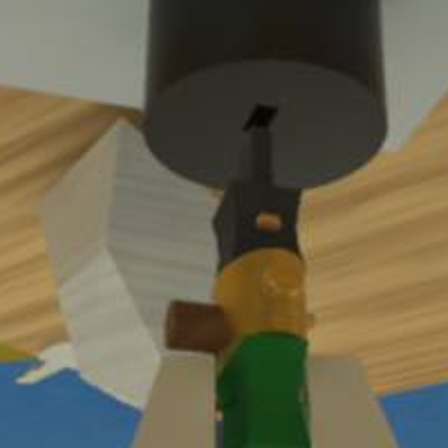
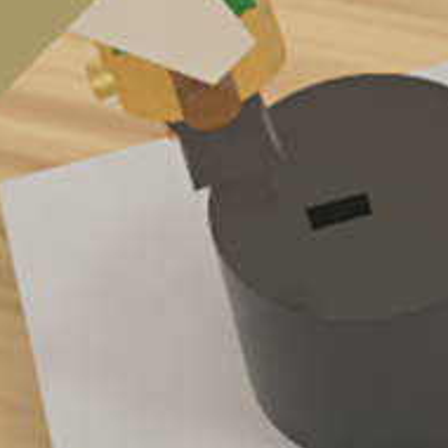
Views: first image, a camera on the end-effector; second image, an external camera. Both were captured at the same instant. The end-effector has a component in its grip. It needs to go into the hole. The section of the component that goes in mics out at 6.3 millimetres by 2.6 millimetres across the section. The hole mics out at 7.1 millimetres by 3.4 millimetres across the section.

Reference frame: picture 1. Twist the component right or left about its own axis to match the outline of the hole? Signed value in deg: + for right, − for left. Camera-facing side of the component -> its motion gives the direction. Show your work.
Across its tip, its midline runs from [244, 139] to [264, 142]
Matched to the hole, that would run from [244, 139] to [263, 143]
So it's rolled about 1° left
Final answer: 1
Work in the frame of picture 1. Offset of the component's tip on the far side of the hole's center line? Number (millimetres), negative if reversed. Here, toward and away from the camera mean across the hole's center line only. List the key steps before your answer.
Picture 1: tip at [254, 141], hole at [260, 119]
Picture 2: tip at [251, 203], hole at [338, 211]
Let g be the gap along the axis, d the offset away from picture 1's camera, and s the offset to the right in picture 1
s ≈ -0.9 mm
In picture 1 it looks 2.8 mm out along the axis: 0.84 g + 0.55 d = 2.8
In picture 2 it looks -9.0 mm across the axis (right is positive): 0.92 d - 0.4 s = -9.0
Solving: g = 10.0 mm, d = -10.2 mm
Final answer: -10.2
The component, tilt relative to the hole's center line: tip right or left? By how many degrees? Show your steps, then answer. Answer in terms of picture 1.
Tip at [254, 141]
30 mm back along its center line: [259, 351]
If it were straight, that would be at [254, 358]
The difference has a component of 4.8 px right
At about 8.53 px/mm, that's 4.8 / 8.53 = 0.6 mm
Its rear end leans asin(0.6 / 30) = 1° that way, so its tip points left
Final answer: Left, 1 deg
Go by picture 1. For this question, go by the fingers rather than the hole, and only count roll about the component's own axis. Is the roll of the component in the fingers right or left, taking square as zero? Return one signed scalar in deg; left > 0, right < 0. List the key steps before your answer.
Across its tip, its midline runs from [244, 139] to [264, 142]
Square in the fingers, that would run from [244, 141] to [264, 141]
So it's rolled about 15° right
Final answer: -15
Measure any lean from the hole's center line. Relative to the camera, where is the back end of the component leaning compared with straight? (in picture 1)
Toward the camera
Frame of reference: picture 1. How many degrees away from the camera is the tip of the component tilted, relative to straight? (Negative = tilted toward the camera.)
5°
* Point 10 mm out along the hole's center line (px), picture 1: [260, 180]
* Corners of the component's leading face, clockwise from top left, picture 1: [251, 125], [271, 128], [257, 156], [238, 153]
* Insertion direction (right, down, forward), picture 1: [0.01, -0.92, 0.38]
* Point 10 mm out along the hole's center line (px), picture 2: [327, 153]
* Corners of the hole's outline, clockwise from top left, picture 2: [304, 208], [365, 191], [373, 214], [311, 231]
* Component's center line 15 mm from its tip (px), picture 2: [217, 114]
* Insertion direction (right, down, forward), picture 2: [0.08, 0.63, 0.77]
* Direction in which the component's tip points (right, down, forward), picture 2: [0.15, 0.60, 0.78]
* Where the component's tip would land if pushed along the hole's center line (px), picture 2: [264, 260]
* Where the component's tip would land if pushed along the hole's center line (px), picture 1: [254, 77]
